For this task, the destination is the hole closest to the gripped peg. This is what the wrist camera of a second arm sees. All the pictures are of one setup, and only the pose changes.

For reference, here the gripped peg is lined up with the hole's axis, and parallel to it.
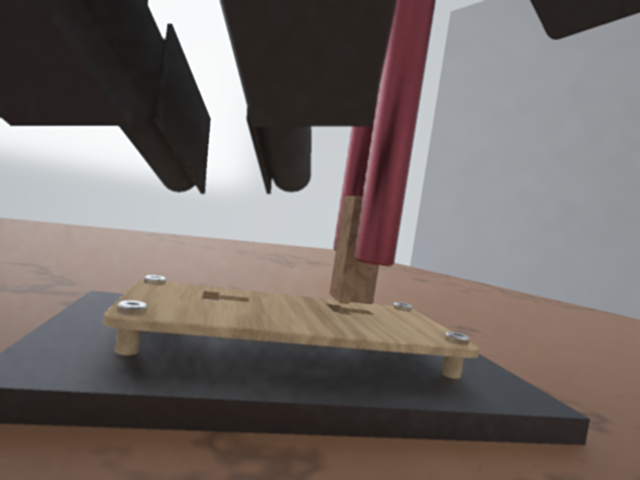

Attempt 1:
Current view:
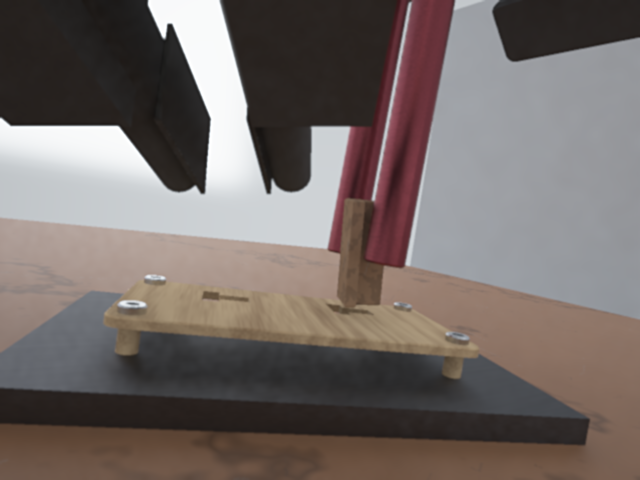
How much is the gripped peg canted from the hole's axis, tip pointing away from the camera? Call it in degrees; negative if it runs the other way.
4

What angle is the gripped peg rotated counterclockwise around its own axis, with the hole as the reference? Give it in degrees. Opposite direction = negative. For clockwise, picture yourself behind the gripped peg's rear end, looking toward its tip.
-3

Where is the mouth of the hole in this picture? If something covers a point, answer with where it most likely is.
[350, 310]

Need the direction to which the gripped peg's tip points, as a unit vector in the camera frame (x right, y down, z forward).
[-0.08, 0.99, 0.11]

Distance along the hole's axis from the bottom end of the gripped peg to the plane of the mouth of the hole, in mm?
3 mm

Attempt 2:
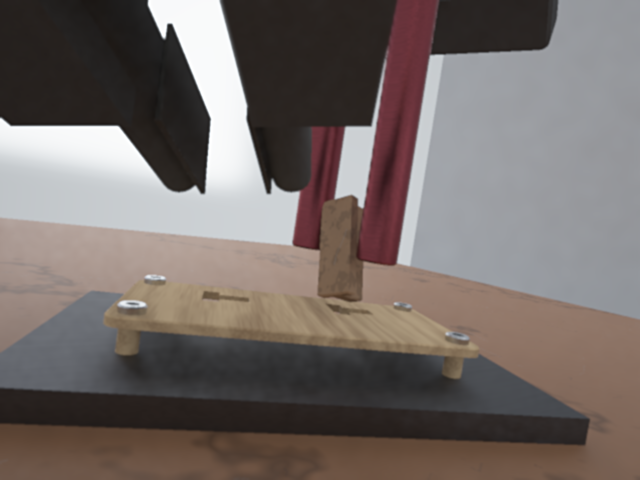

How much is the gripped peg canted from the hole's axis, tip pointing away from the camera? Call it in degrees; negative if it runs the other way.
-21

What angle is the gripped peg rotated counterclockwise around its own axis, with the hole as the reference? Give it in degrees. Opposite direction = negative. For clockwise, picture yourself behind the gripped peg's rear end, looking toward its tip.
35

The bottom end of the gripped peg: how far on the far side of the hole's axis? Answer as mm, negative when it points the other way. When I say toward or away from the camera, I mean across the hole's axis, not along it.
-1

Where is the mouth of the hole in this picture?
[350, 310]

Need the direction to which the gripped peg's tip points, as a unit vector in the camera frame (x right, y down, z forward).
[-0.06, 0.94, -0.32]

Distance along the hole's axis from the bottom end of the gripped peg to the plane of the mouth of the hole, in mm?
4 mm

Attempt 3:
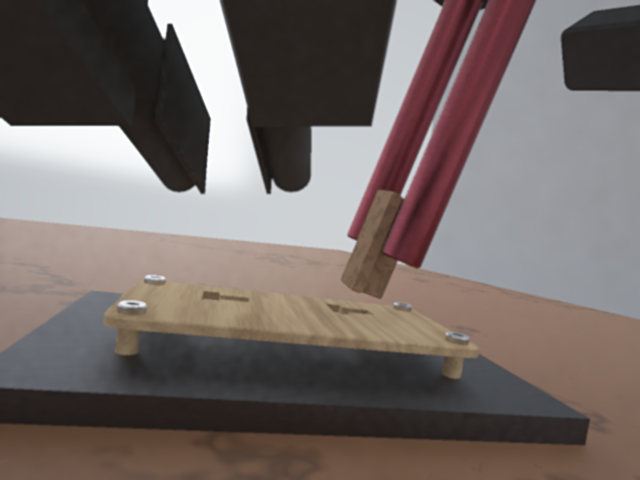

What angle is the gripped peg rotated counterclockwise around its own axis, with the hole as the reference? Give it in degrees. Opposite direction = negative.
3

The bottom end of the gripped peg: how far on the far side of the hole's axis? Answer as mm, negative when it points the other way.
3

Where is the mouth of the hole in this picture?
[350, 310]

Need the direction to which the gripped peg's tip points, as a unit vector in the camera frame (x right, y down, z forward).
[-0.38, 0.92, 0.06]

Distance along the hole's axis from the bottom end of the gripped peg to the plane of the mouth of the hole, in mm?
6 mm

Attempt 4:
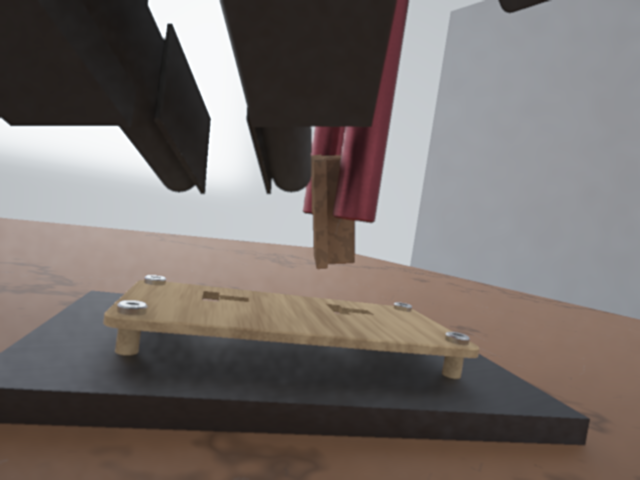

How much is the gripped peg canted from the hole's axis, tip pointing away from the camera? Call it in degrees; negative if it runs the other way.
15

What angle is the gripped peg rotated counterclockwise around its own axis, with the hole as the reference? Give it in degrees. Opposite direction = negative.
-7

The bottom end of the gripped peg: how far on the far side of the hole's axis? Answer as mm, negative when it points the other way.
-2

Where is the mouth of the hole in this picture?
[350, 310]

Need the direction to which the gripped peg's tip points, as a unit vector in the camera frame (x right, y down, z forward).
[0.02, 0.95, 0.30]

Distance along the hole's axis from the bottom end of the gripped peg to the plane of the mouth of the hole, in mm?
15 mm

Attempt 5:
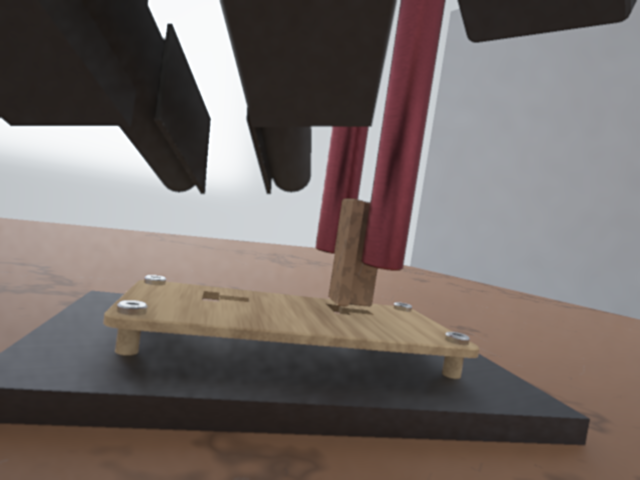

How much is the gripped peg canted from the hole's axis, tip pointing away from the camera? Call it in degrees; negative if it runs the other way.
0

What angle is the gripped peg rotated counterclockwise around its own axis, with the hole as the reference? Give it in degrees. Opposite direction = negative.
0

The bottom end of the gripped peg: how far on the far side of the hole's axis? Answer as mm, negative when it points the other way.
0

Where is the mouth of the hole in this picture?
[350, 310]

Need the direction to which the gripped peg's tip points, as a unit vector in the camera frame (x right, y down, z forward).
[-0.15, 0.99, 0.05]

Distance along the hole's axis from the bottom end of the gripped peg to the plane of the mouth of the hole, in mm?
2 mm

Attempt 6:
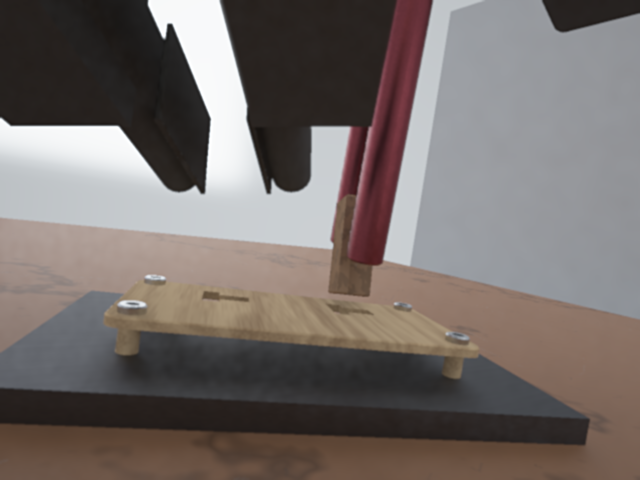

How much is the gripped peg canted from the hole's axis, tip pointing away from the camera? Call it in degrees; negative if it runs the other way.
-11

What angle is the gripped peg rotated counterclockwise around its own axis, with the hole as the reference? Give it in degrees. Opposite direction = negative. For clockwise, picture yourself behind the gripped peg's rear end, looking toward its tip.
-2

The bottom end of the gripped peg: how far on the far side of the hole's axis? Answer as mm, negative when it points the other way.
8

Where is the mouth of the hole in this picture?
[350, 310]

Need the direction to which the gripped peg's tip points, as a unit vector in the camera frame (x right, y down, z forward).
[-0.11, 0.98, -0.14]

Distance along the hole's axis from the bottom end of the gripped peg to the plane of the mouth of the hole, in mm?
4 mm

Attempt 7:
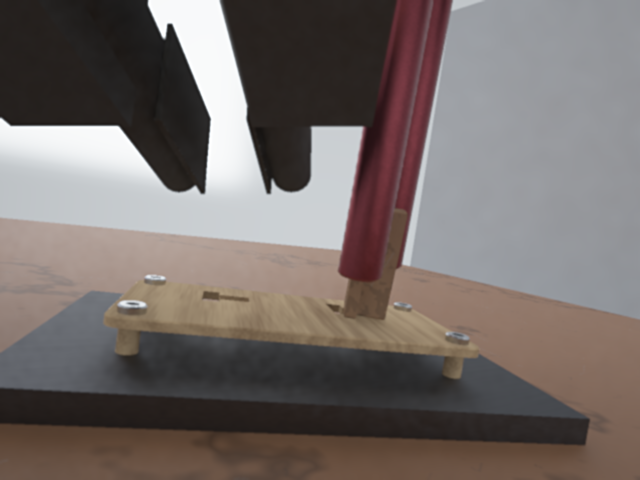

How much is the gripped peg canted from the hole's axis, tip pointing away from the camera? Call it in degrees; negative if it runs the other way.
9

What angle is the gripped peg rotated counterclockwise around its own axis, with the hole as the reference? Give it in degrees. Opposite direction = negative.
-15

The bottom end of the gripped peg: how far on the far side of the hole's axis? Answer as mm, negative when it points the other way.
-8

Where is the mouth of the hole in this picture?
[350, 310]

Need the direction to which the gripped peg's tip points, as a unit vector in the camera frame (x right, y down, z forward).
[-0.17, 0.96, 0.21]

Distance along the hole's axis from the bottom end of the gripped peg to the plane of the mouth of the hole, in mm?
1 mm
